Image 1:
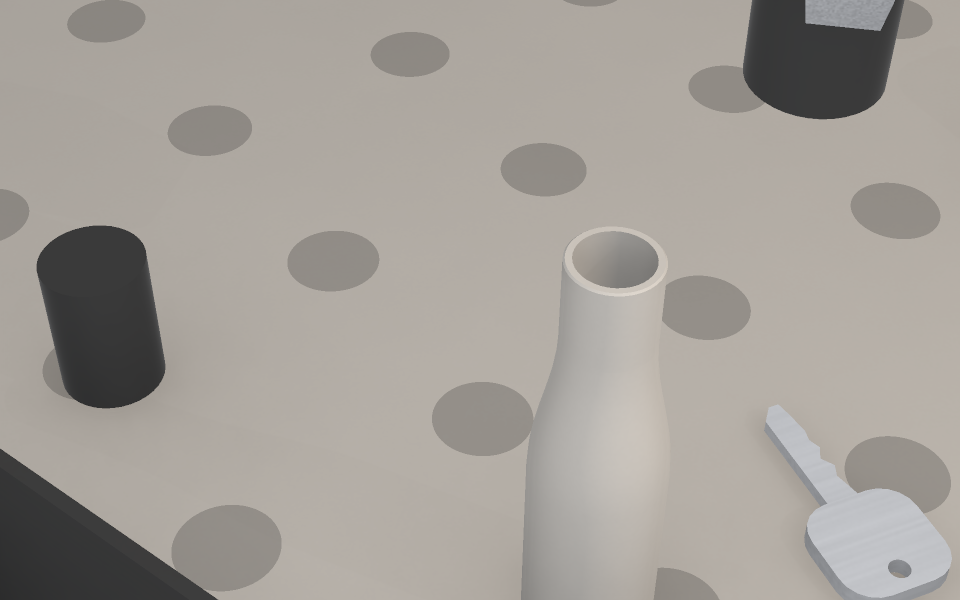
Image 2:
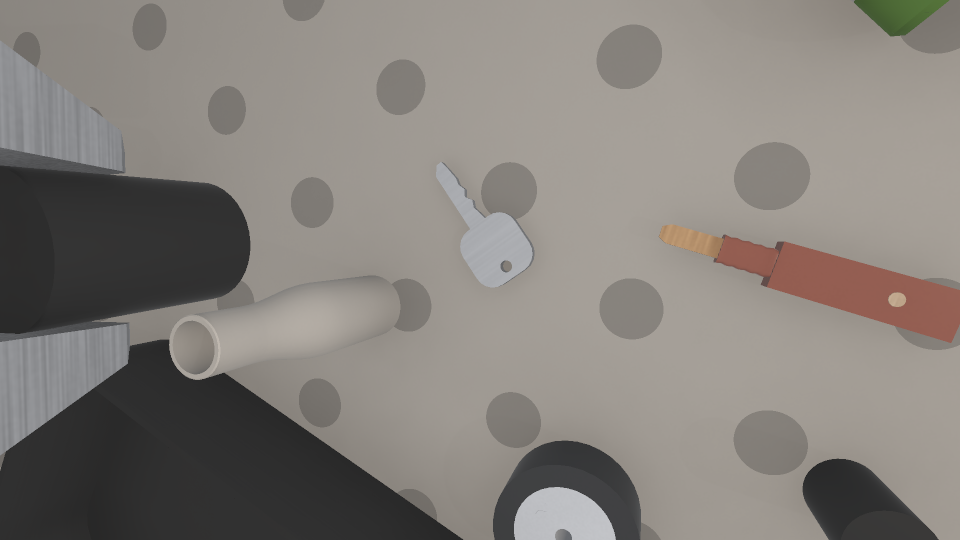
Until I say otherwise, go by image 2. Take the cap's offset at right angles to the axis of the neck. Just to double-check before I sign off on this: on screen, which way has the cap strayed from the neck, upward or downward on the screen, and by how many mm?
Upward, 20.1 mm

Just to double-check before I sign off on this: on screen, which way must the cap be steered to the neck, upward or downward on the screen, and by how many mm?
Downward, 20.1 mm

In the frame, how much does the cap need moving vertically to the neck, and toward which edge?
20.1 mm, toward the bottom edge

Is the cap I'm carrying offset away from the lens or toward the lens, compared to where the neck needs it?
It's offset toward the lens.

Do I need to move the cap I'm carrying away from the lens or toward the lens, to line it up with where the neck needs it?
I need to move it away from the lens.

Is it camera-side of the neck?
Yes.

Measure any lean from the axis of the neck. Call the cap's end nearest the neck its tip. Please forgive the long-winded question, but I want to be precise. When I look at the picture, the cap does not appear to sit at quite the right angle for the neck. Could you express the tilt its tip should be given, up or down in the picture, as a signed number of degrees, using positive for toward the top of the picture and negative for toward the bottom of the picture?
-2°

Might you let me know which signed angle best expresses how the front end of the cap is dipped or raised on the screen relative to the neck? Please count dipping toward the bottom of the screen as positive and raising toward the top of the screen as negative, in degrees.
-2°

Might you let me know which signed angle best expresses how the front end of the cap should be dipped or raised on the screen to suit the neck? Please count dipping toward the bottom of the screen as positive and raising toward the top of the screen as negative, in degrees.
+2°
